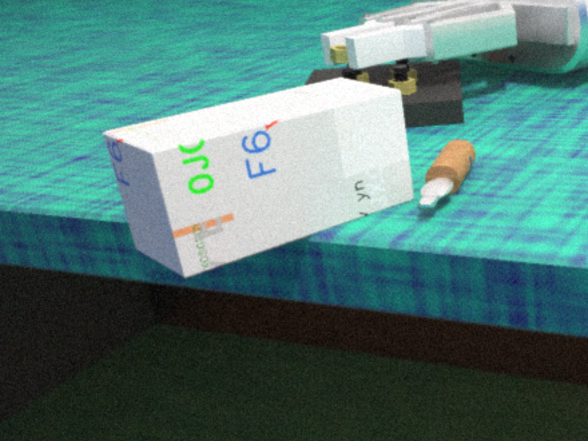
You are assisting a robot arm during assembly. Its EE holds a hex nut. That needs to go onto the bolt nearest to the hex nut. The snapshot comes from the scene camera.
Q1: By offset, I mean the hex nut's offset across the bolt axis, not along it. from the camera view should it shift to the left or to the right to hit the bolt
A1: to the right

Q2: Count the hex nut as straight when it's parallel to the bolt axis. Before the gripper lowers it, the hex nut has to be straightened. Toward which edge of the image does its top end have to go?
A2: Left

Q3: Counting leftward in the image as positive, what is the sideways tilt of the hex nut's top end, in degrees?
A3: -6°
